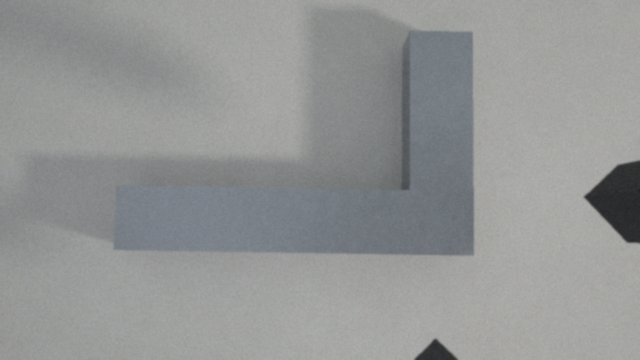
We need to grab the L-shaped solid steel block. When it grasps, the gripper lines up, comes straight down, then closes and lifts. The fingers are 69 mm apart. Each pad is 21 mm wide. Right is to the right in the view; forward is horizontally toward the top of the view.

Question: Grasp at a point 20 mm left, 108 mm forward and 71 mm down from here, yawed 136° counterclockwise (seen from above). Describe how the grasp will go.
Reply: It swings in the fingers, since they grip too far from its center of mass.
